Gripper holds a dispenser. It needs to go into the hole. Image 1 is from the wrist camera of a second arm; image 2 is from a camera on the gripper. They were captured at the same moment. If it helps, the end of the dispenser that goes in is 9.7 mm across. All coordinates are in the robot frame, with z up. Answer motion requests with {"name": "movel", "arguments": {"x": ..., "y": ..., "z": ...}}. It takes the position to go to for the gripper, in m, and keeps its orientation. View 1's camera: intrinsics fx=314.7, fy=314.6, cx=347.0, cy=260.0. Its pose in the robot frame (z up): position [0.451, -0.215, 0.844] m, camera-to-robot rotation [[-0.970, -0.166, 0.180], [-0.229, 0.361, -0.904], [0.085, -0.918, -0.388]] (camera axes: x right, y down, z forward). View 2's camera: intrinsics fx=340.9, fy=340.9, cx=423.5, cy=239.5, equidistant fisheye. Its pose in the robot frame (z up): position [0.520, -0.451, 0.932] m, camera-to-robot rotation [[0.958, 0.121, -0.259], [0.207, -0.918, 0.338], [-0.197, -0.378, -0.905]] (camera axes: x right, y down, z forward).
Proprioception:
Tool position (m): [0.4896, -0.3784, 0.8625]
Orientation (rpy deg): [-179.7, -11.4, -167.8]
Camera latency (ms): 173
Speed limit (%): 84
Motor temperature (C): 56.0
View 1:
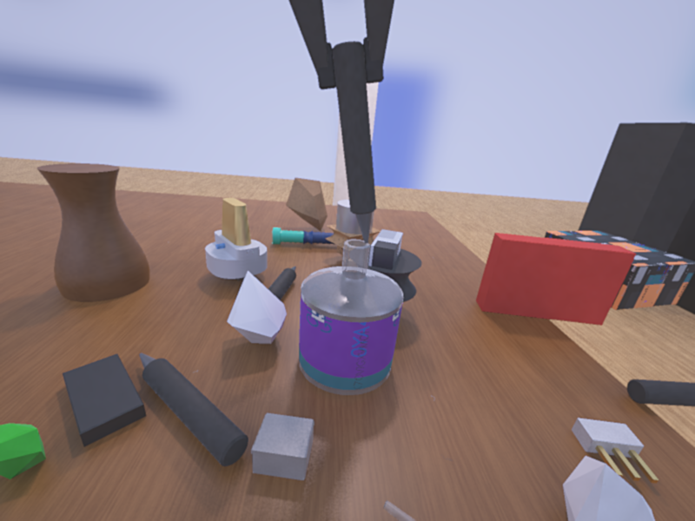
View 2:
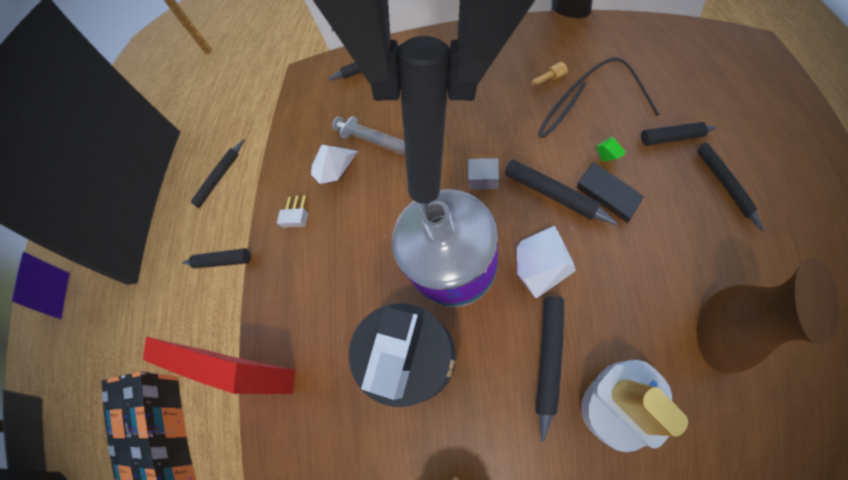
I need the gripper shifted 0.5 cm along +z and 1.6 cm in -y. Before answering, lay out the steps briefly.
Now at [0.4896, -0.3784, 0.8625]
Move by [0.0000, -0.0160, 0.0050]
x: 0.4896 + 0.0000 = 0.4896
y: -0.3784 - 0.0160 = -0.3944
z: 0.8625 + 0.0050 = 0.8675
Final answer: {"name": "movel", "arguments": {"x": 0.4896, "y": -0.3944, "z": 0.8675}}

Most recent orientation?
[-179.7, -11.4, -167.8]
